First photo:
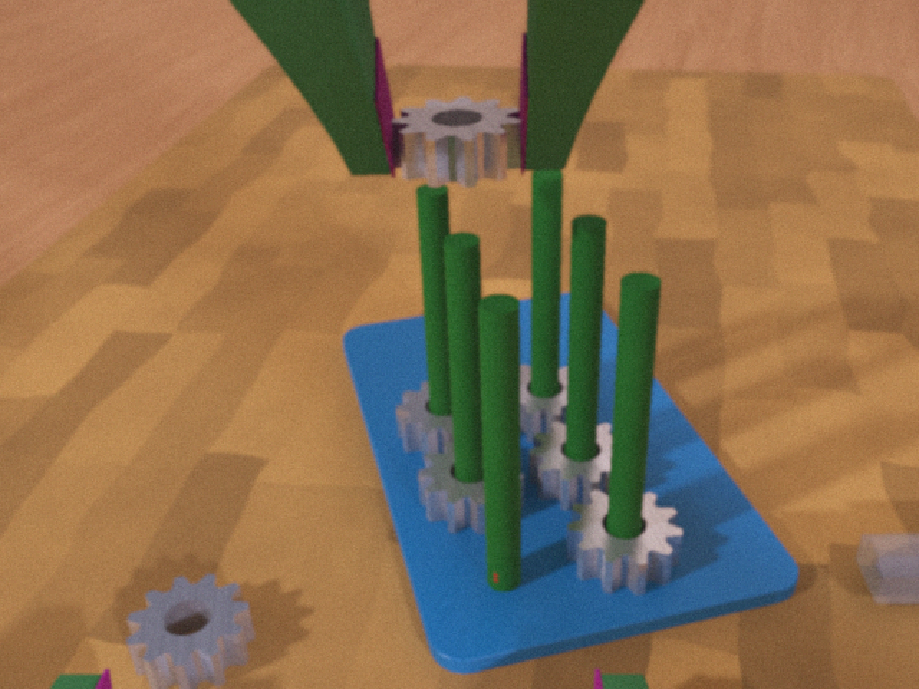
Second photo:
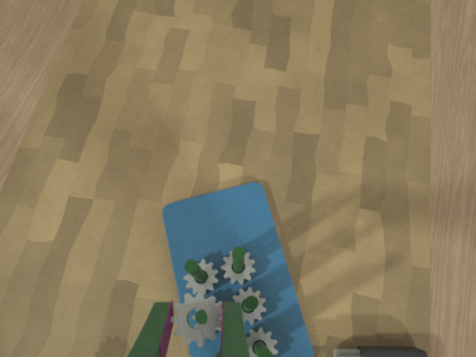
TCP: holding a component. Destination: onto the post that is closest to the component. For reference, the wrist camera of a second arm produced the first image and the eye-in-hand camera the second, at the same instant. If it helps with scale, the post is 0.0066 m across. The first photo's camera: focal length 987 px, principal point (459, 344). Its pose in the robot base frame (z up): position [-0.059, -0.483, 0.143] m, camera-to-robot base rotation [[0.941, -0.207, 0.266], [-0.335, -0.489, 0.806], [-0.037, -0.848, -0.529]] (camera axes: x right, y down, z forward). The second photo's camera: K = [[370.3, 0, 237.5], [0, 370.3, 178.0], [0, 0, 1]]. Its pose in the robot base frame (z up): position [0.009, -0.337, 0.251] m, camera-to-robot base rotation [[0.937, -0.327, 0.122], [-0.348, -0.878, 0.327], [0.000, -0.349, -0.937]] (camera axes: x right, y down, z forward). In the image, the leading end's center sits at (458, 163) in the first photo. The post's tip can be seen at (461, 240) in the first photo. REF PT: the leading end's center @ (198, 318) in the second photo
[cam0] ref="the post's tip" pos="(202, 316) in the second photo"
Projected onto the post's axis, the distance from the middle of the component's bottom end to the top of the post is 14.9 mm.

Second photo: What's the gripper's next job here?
It's lined up and straight, so push it straight on.
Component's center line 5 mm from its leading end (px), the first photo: (457, 135)
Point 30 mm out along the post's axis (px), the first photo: (455, 74)
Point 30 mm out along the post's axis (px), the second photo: (195, 316)
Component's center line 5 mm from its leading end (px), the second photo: (197, 318)
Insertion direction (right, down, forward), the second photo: [0.00, 0.35, 0.94]
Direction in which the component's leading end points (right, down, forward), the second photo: [0.00, 0.35, 0.94]
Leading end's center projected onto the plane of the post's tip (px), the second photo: (201, 318)
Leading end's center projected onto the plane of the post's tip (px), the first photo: (461, 241)
